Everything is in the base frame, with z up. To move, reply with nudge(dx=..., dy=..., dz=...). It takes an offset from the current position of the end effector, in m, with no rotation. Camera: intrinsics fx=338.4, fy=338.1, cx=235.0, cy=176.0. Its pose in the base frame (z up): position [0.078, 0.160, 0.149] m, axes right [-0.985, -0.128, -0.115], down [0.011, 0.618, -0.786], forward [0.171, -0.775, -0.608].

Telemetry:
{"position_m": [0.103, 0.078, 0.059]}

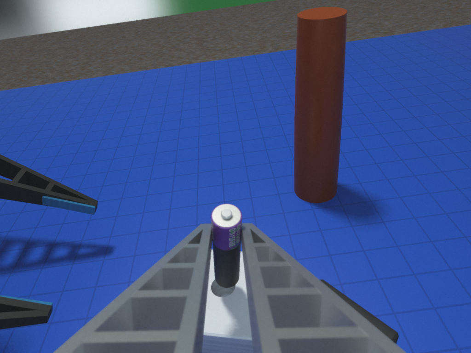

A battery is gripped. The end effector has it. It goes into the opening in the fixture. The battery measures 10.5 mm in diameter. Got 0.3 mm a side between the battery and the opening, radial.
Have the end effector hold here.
nudge(dx=0.000, dy=0.000, dz=0.000)
